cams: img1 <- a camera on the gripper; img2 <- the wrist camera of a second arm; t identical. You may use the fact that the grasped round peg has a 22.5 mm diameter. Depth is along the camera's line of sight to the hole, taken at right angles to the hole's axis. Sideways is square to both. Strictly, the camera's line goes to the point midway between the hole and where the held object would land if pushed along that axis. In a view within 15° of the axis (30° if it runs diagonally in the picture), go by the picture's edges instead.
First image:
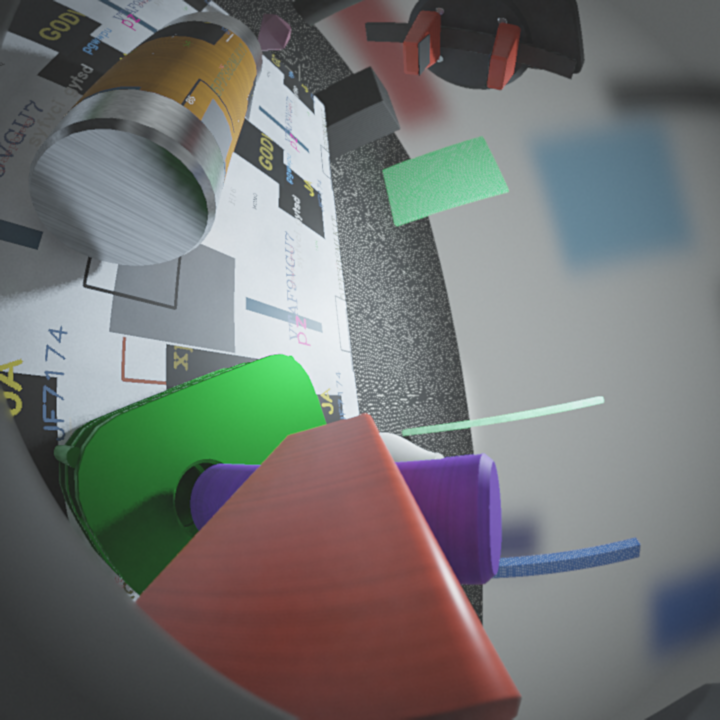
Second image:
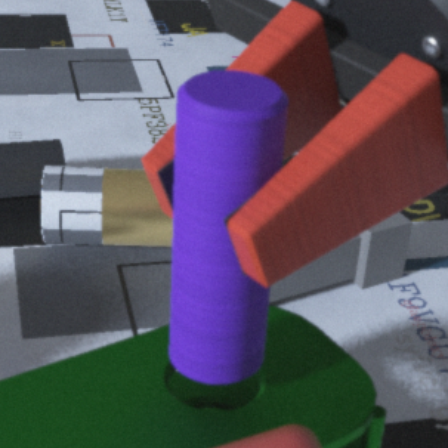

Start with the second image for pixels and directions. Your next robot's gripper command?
It's lined up and straight, so guide it straight in.
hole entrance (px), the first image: (210, 501)
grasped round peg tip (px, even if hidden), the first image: (221, 503)
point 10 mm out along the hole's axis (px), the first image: (231, 505)
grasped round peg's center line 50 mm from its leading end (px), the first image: (391, 521)
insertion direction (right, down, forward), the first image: [-0.87, 0.19, 0.45]
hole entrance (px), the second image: (215, 377)
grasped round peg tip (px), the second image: (216, 358)
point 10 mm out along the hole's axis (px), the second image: (217, 344)
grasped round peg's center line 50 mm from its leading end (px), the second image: (227, 173)
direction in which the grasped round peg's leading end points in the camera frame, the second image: [-0.10, 0.81, 0.58]
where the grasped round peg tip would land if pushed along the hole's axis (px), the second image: (215, 377)
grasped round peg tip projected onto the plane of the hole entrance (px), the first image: (210, 501)
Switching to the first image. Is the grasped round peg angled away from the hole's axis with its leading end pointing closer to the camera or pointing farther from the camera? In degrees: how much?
0°
